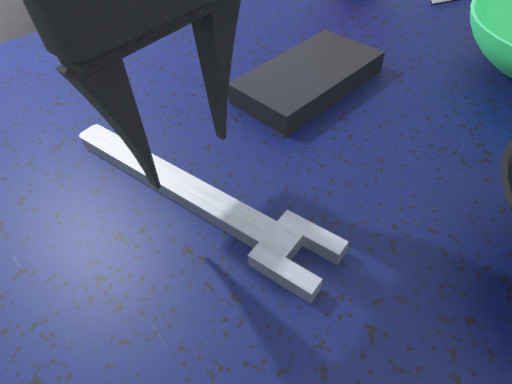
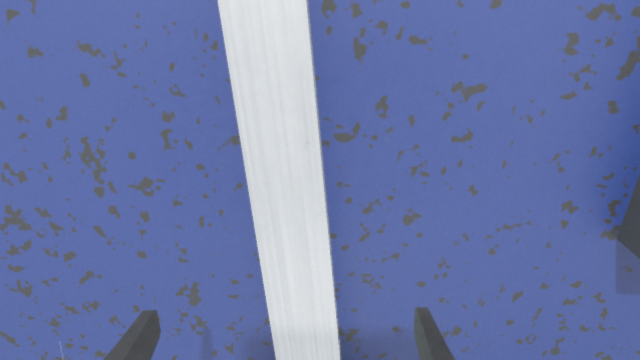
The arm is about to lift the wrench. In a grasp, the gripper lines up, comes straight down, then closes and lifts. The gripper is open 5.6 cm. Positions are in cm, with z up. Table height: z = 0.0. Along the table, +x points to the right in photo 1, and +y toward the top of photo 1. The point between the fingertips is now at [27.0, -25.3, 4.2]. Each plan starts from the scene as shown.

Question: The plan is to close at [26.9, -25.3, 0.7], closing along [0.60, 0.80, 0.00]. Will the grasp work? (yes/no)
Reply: yes

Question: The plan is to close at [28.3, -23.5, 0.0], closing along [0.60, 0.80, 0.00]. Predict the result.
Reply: A finger hits the wrench on the way in.

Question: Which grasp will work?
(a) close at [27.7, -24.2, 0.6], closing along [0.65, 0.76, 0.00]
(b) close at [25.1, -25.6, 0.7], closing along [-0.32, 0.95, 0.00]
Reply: (a)
